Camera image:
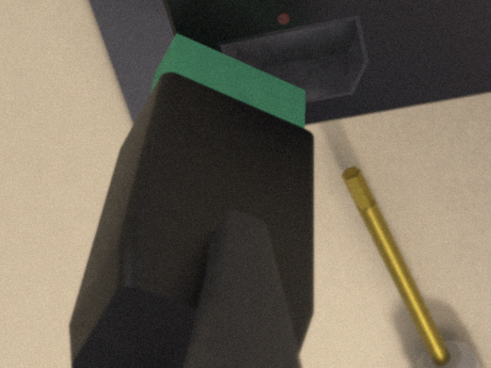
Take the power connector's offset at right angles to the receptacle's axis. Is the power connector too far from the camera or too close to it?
Too far from the camera, by 1.4 mm.
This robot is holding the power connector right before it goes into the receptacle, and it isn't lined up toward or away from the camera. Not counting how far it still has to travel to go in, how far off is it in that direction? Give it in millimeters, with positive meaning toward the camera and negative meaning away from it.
-1.4 mm
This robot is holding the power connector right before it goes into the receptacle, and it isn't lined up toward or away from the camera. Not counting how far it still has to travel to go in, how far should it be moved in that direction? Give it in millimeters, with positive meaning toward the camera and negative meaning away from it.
+1.4 mm
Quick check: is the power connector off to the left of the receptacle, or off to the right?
It's off to the left.
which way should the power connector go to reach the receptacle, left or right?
right
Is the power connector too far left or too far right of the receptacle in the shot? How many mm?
Left, 11.7 mm
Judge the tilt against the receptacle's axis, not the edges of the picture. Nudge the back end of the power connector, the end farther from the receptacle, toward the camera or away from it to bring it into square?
Toward the camera
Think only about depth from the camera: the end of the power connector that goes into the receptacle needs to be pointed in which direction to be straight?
Away from the camera
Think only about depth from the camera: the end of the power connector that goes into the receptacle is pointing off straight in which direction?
Toward the camera
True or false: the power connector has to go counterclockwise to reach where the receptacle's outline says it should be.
True.
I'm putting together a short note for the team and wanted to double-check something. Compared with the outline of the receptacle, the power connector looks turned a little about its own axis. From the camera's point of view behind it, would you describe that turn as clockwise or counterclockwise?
Clockwise
